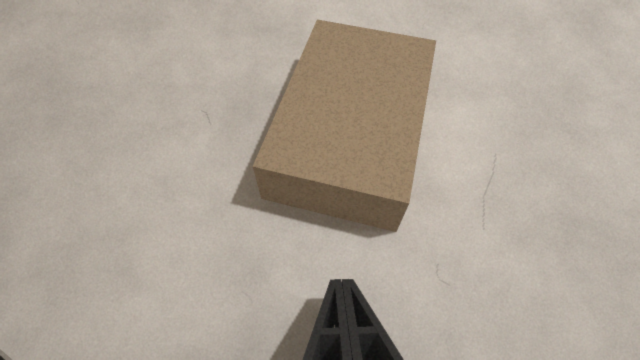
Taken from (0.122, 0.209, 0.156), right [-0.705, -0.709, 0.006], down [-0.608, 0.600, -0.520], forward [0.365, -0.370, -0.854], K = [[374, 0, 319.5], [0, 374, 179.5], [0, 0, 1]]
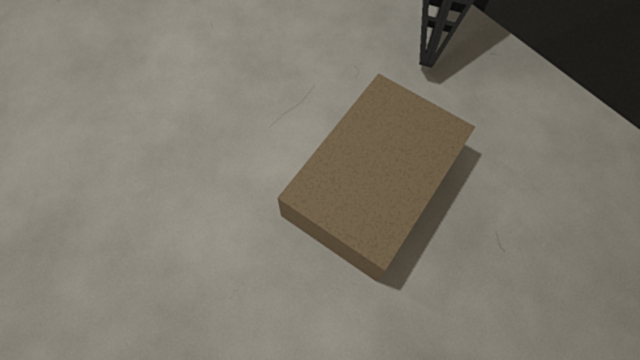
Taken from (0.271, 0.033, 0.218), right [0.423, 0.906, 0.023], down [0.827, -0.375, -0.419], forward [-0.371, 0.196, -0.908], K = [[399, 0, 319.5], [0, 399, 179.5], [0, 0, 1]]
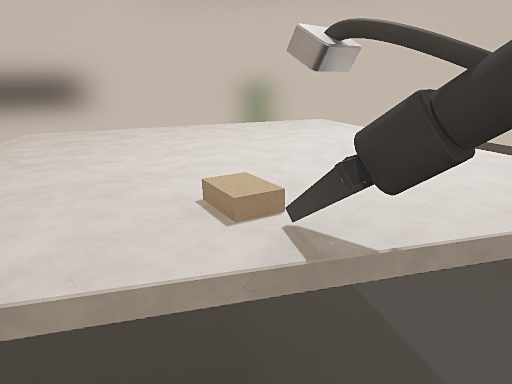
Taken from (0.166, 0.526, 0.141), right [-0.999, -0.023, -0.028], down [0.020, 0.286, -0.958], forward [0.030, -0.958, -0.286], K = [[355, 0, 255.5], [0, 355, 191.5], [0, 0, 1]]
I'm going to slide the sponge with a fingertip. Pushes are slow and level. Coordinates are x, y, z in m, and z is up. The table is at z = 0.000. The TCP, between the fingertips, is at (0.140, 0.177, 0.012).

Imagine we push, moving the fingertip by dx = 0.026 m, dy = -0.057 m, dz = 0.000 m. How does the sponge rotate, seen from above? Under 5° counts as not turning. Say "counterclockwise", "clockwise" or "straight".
counterclockwise
